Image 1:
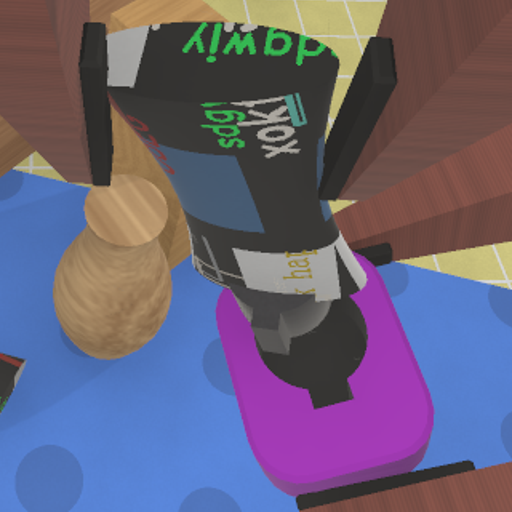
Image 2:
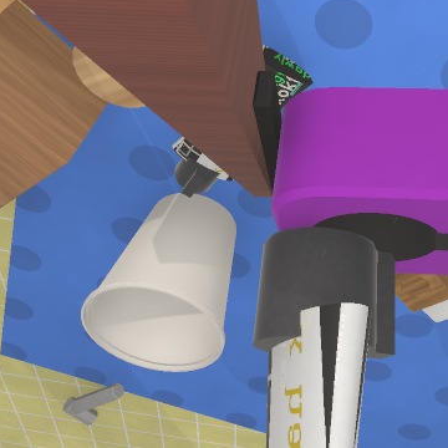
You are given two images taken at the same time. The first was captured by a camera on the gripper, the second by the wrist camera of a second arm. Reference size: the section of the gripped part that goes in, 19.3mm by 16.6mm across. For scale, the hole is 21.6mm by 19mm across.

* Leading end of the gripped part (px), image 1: (284, 291)
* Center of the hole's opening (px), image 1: (309, 332)
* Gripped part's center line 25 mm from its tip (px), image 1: (264, 235)
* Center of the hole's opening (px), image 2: (374, 239)
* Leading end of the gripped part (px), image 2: (320, 245)
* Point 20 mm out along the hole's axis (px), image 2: (370, 390)
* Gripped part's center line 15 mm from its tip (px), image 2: (314, 354)
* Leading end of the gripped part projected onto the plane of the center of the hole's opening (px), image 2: (321, 242)
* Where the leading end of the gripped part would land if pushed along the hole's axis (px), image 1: (284, 292)
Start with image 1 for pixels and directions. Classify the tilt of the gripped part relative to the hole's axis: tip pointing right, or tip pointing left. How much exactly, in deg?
Right, 2°
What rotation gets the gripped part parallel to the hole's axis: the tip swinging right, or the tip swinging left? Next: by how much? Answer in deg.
Left, 2°
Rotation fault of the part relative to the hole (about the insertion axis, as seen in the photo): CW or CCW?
CW
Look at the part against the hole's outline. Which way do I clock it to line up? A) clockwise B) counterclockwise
B
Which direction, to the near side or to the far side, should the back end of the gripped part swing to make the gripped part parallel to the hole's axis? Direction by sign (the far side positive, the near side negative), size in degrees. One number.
1
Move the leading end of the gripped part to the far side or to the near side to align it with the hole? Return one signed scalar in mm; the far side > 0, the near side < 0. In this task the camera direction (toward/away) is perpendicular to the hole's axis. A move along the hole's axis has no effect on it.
-8
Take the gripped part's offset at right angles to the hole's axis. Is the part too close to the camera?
No.
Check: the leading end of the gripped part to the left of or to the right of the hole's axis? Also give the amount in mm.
Left, 3 mm
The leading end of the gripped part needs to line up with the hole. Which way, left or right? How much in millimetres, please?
Right, 3 mm
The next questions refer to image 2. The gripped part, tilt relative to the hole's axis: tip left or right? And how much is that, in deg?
Left, 1°
